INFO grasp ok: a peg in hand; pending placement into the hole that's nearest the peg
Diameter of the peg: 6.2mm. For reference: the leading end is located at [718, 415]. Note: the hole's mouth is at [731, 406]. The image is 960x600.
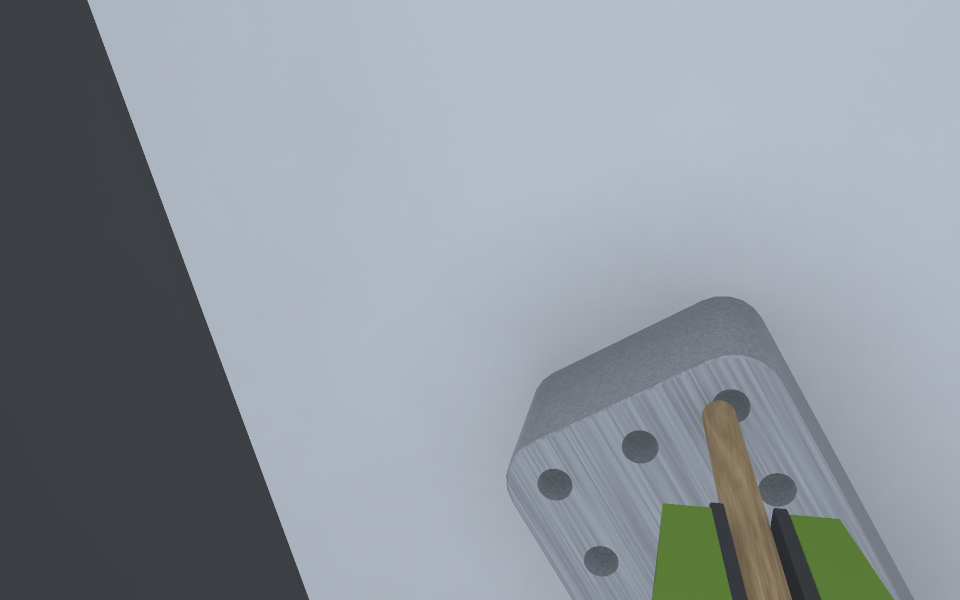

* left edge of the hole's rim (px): [711, 408]
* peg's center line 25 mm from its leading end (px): [733, 474]
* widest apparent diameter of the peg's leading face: 29 px
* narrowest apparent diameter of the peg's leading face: 26 px
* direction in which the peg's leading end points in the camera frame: [0.15, -0.25, 0.96]
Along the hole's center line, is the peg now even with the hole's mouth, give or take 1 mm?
yes
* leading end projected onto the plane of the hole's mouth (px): [718, 414]
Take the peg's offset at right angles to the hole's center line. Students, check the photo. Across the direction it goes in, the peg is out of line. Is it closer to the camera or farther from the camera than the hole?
Farther
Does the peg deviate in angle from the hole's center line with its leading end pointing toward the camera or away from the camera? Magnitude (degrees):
1° away
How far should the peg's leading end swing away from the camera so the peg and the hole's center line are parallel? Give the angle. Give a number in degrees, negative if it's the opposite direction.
-1
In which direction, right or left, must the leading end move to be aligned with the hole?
right
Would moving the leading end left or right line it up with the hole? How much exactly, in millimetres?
2.4 mm right
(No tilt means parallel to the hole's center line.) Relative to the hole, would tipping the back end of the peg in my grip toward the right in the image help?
No
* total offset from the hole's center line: 2.7 mm
